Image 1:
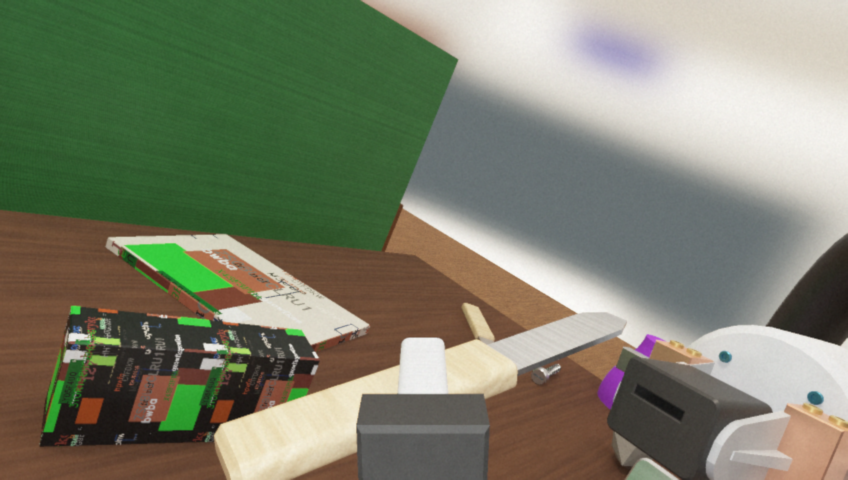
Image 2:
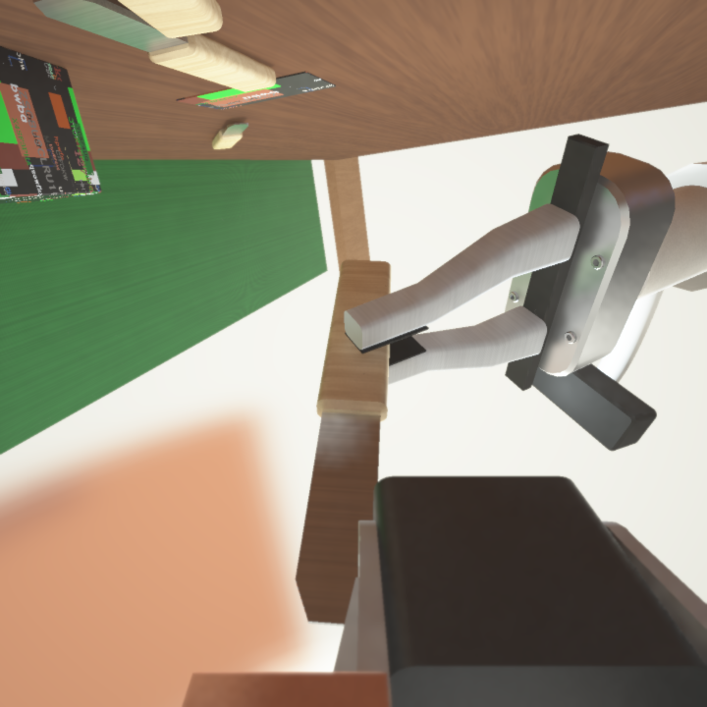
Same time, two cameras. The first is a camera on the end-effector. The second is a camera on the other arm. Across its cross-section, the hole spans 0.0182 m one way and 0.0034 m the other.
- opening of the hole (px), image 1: (657, 402)

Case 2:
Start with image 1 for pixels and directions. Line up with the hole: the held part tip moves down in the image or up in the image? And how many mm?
26.7 mm down

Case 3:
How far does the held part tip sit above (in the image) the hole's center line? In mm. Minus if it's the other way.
+26.7

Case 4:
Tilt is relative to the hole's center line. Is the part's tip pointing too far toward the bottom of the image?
No

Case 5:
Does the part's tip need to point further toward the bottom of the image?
Yes
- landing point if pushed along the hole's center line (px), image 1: (622, 318)
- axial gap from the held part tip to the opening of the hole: 3.3 mm

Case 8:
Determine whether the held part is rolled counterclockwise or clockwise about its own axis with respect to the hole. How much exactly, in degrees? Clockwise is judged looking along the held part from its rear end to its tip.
1 deg counterclockwise

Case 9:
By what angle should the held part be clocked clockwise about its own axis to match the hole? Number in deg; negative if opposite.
+1
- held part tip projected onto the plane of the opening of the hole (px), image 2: (329, 638)
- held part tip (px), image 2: (330, 624)
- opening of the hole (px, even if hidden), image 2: (457, 555)
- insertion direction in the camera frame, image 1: [0.82, 0.22, 0.53]

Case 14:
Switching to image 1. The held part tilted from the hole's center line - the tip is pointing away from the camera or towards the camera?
towards
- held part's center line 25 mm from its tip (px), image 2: (341, 512)

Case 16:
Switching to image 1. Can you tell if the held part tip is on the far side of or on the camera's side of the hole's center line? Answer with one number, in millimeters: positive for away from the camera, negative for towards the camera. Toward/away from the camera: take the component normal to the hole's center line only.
+16.2
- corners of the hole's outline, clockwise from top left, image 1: (636, 384), (683, 412), (679, 421), (632, 393)
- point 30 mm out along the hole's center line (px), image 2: (432, 464)
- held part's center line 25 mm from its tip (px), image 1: (568, 335)
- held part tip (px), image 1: (616, 317)
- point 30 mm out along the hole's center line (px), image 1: (599, 397)

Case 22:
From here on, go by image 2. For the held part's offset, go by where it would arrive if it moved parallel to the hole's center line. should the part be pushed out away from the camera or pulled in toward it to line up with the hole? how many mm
pulled in toward the camera, 18.1 mm

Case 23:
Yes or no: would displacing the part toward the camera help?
Yes
